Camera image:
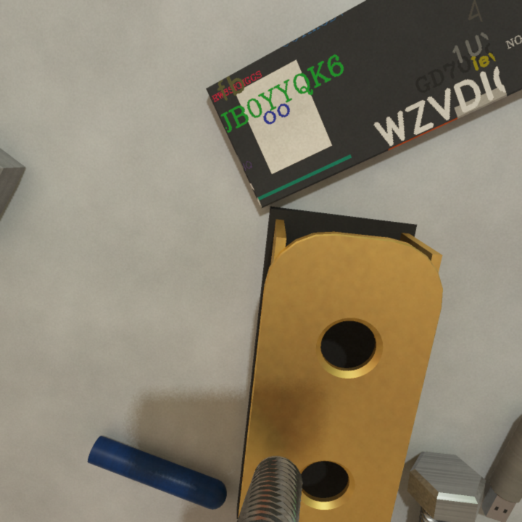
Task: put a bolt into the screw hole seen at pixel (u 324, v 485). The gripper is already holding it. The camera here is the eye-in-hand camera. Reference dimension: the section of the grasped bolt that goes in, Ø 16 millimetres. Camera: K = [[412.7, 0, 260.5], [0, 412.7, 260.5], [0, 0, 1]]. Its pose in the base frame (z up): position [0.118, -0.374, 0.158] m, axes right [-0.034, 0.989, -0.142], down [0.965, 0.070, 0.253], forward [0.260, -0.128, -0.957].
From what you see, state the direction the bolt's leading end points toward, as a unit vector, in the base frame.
[0.28, 0.02, -0.96]

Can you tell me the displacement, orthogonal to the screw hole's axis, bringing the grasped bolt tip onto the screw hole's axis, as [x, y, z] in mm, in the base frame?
[10.5, 16.7, -2.0]

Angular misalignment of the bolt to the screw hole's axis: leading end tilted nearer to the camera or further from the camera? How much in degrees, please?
further, 18°

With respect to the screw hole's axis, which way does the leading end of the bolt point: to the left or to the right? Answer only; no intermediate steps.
right

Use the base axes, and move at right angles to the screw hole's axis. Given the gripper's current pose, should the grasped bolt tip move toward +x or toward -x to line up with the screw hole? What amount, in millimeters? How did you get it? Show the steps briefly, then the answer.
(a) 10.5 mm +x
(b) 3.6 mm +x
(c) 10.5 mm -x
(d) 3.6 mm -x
Move to the right ≈ 15.4 mm, along [-0.13, 0.99, -0.11]
Move further from the camera ≈ 12.6 mm, along [0.99, 0.13, -0.02]
x: 15.4 × -0.13 + 12.6 × 0.99 = 10.5 mm
Final answer: a

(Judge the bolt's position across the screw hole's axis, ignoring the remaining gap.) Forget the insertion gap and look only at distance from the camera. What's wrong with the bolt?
Too close to the camera.

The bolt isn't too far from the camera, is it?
No, it isn't.

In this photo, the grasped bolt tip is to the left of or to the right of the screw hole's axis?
left

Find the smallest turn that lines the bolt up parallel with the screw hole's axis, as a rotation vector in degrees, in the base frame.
[-8, 17, -2]

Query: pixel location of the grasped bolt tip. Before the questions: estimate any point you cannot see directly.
[277, 479]

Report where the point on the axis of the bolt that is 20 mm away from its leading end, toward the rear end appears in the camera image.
[269, 516]

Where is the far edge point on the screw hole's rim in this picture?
[326, 505]

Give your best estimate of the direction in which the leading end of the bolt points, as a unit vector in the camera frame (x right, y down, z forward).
[0.15, 0.03, 0.99]

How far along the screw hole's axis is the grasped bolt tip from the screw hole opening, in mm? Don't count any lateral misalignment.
9.4 mm

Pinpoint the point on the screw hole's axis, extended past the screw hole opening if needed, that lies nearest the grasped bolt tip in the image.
[328, 508]

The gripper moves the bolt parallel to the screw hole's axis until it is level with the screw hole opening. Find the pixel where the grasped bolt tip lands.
[277, 457]
